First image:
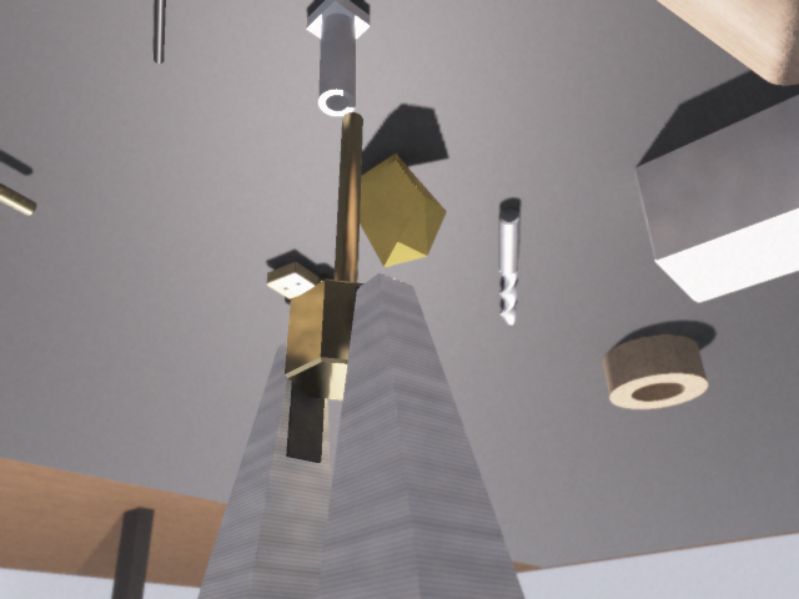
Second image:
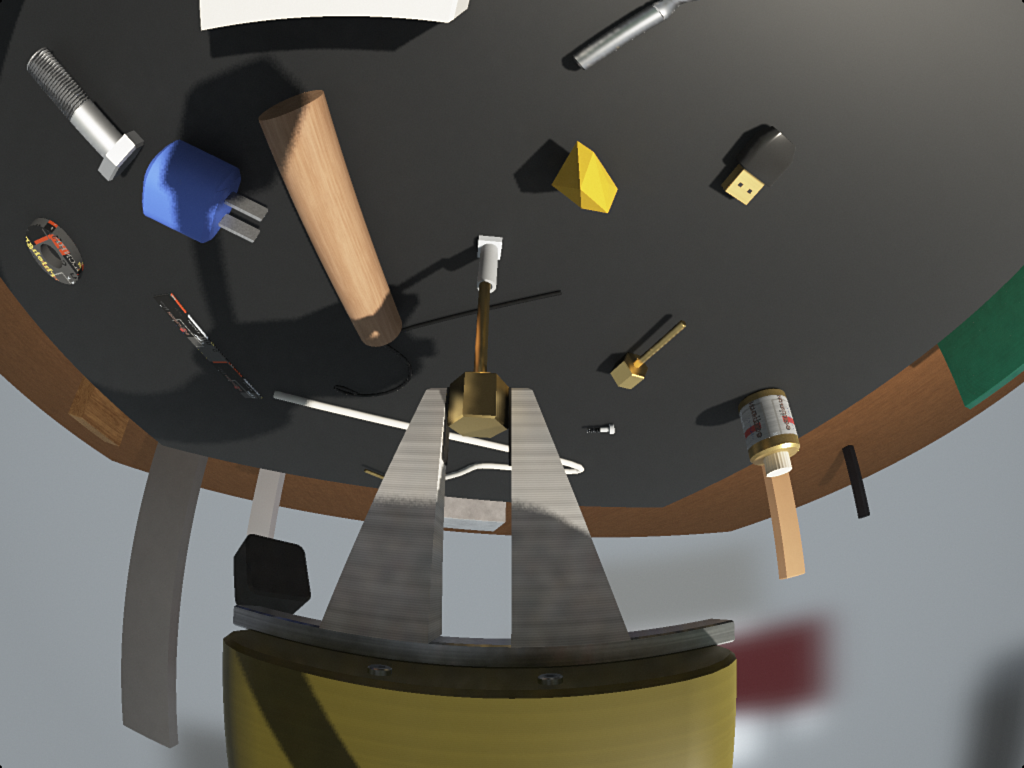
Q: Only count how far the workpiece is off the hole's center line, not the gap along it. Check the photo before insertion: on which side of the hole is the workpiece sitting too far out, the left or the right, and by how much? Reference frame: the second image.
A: The left, 0.6 mm
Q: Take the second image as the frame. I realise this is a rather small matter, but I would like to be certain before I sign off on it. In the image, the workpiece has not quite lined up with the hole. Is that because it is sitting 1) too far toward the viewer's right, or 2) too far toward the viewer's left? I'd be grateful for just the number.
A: 2
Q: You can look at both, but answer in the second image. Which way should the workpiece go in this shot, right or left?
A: It should go right.
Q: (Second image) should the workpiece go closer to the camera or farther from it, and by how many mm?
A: farther from the camera, 3.3 mm
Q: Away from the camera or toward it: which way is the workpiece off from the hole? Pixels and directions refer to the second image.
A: toward
